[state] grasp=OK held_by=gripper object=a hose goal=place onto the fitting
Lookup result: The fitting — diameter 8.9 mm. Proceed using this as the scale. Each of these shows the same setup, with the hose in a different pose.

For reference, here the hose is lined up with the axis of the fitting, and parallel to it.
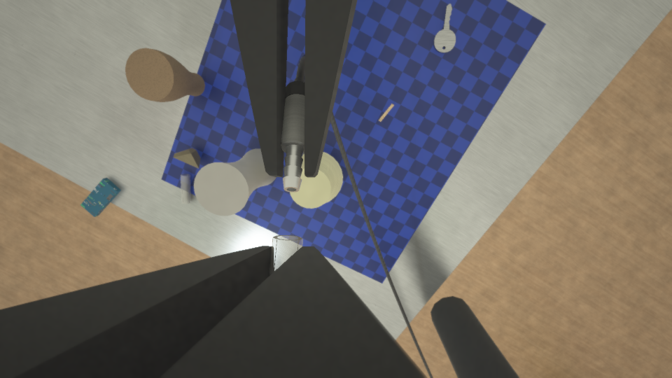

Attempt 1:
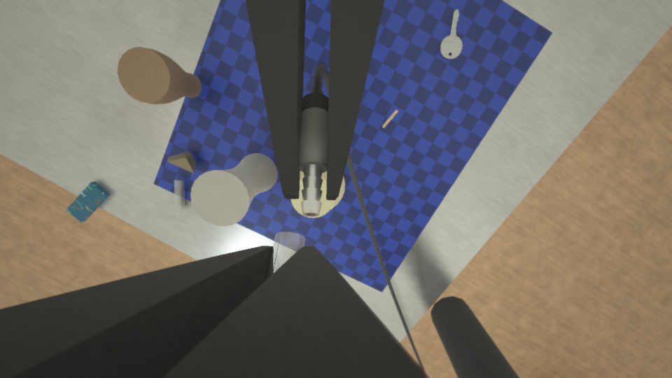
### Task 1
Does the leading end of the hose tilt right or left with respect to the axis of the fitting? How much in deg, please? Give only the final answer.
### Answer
right, 5°
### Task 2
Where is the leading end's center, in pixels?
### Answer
(290, 236)
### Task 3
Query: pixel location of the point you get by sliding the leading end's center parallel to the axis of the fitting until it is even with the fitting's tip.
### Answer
(291, 220)

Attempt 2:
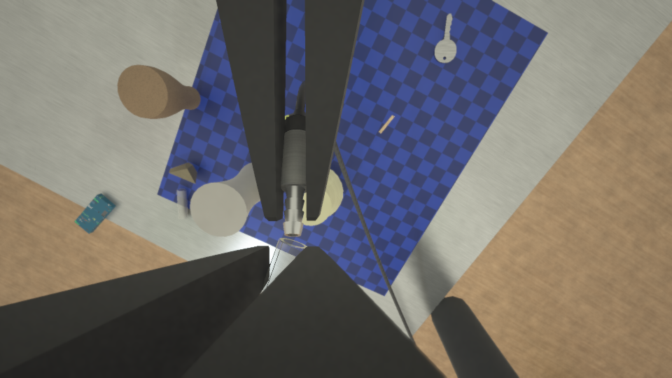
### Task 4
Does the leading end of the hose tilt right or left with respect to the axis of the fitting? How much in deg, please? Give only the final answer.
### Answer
right, 16°
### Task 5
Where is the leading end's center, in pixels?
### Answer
(293, 243)
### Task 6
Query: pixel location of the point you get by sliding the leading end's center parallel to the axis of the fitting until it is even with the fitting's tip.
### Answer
(294, 234)

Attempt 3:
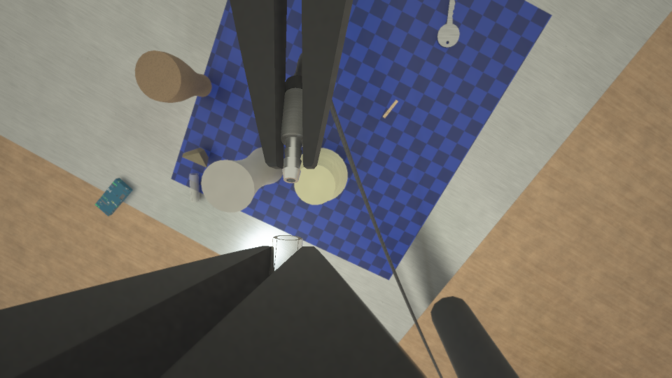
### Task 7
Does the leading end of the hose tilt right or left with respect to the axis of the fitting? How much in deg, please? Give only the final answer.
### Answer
0°
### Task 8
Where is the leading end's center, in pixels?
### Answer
(287, 237)
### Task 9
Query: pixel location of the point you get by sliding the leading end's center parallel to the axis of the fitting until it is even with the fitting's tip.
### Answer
(292, 179)
